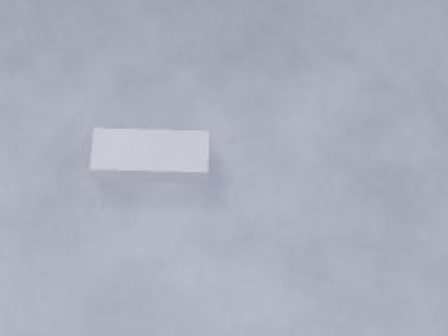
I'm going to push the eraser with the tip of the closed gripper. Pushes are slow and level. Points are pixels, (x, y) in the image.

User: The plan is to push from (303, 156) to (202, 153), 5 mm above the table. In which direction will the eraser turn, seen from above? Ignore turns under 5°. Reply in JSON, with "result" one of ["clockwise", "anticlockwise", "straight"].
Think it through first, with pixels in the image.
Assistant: In the image, it goes mostly left.
The center of mass is at (150, 155).
The push's line passes through the center of mass.
Pushing left, through the center of mass, slides it with almost no turn.
Answer: {"result": "straight"}
